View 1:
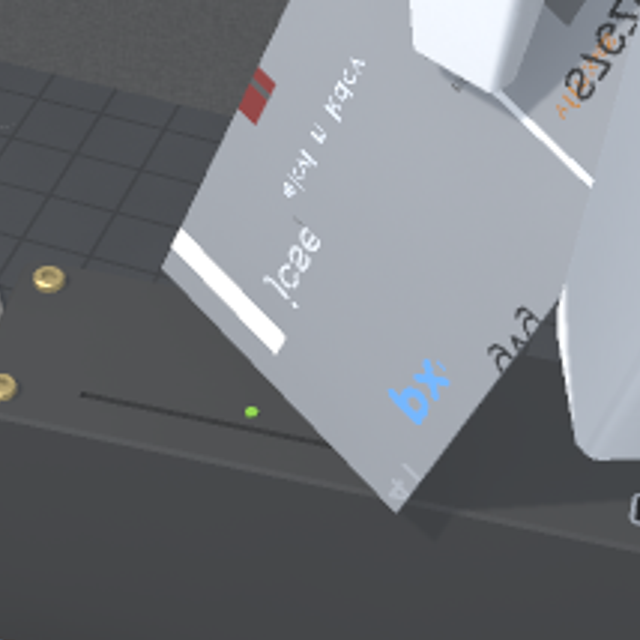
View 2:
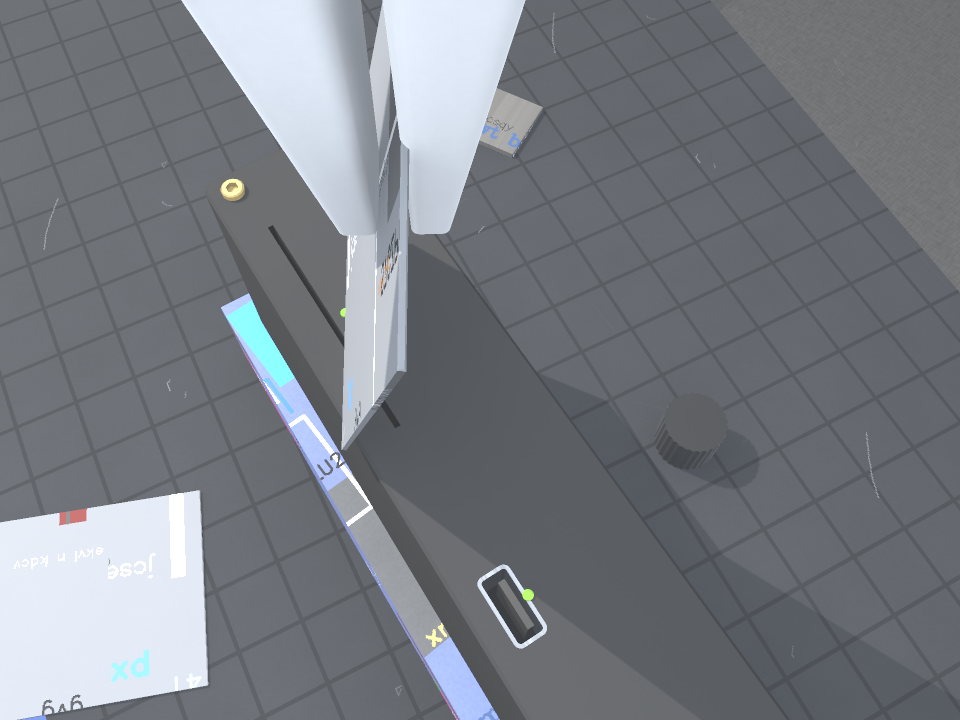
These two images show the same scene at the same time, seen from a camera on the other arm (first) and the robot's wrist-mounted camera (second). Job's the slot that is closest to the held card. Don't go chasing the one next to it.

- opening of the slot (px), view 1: [246, 428]
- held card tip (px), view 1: [277, 388]
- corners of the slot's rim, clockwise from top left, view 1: [87, 392], [411, 459], [410, 464], [85, 398]
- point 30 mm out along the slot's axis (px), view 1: [260, 278]
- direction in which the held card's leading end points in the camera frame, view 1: [-0.33, 0.50, 0.80]
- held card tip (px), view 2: [347, 311]
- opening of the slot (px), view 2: [330, 321]
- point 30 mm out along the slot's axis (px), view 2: [306, 238]
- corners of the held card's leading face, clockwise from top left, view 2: [348, 187], [353, 187], [346, 443], [341, 442]
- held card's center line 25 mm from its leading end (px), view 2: [357, 276]
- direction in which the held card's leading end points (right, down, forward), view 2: [-0.21, 0.19, 0.96]
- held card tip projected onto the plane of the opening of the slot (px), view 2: [351, 328]
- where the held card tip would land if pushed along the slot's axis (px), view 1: [274, 420]
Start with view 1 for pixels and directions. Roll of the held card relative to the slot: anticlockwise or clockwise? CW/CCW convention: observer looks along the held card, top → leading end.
clockwise
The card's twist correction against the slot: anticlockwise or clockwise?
The twist correction is anticlockwise.
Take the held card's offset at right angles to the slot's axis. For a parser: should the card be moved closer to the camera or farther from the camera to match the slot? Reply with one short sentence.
It should be moved closer to the camera.
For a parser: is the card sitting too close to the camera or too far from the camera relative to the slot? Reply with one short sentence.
It is too far from the camera.
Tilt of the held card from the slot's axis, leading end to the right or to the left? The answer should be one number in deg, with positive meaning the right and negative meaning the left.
-19
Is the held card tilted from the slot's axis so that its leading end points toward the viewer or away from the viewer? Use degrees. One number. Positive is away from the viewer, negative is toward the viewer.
+1
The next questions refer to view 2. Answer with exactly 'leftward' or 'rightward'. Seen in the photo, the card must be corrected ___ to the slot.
leftward
